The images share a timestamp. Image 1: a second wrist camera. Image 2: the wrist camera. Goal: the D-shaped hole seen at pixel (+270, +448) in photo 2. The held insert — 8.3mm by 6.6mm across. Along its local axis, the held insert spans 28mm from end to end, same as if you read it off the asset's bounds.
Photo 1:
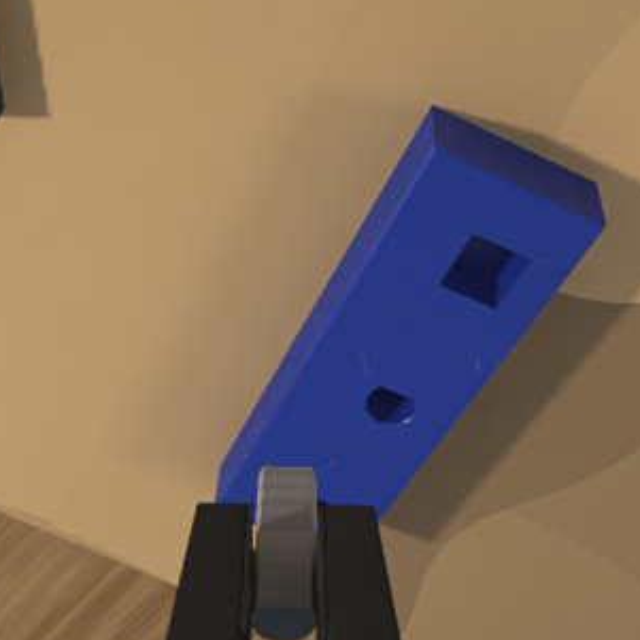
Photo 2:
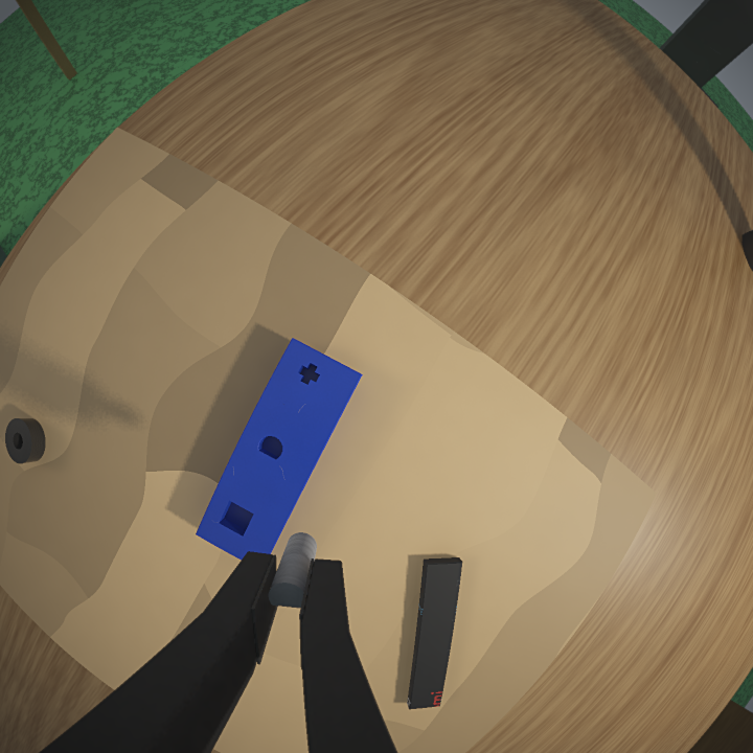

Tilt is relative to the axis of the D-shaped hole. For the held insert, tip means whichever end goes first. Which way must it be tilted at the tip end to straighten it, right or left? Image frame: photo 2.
left
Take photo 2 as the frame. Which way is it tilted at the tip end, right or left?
right
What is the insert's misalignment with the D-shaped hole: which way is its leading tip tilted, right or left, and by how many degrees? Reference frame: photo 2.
Right, 3 degrees
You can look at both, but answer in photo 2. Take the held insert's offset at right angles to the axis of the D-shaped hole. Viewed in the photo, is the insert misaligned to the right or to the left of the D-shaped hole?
Right
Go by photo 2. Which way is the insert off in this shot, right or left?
It's off to the right.
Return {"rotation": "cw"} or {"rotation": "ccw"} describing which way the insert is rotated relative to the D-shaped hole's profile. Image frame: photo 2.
{"rotation": "ccw"}
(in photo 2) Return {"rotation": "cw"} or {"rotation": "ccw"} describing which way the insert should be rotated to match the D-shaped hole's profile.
{"rotation": "cw"}
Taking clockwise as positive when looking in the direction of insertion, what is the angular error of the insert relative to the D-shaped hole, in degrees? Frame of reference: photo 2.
-24°
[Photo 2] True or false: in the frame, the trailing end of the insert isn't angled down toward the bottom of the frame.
False
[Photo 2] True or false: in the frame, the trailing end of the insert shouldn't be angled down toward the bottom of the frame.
True
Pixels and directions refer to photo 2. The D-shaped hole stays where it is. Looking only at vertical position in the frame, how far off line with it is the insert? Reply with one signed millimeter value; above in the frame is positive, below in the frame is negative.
-23.3 mm
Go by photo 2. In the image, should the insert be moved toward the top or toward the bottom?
Top
